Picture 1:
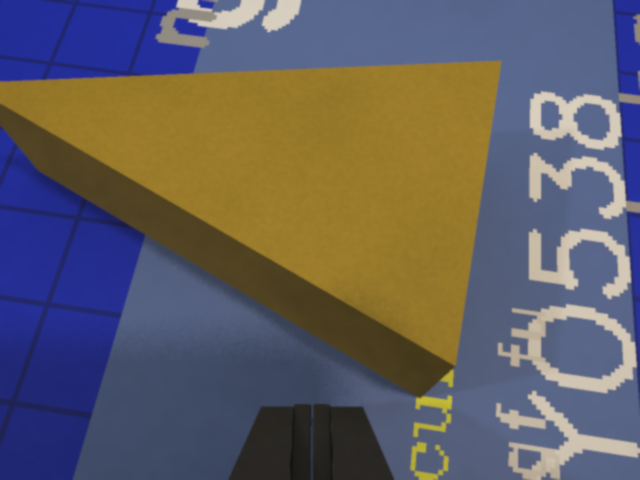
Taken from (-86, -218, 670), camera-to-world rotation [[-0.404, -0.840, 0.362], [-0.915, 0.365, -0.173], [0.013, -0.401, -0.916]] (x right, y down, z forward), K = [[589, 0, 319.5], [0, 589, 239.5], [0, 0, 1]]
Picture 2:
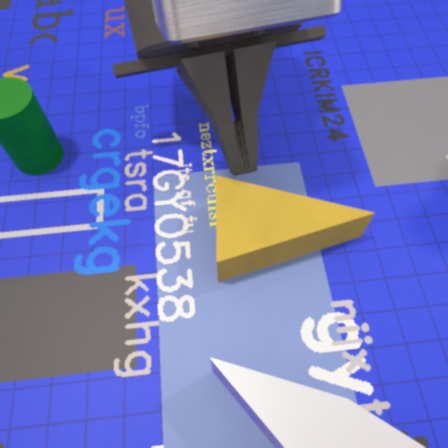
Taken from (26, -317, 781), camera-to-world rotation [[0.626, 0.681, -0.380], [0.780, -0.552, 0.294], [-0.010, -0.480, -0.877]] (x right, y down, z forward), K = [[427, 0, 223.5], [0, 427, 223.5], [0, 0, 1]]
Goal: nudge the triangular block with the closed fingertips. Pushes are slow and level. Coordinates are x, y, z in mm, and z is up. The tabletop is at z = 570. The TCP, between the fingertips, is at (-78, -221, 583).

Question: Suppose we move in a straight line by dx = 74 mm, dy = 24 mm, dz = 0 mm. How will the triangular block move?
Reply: It slides, and turns clockwise by about 10° (seen from above).
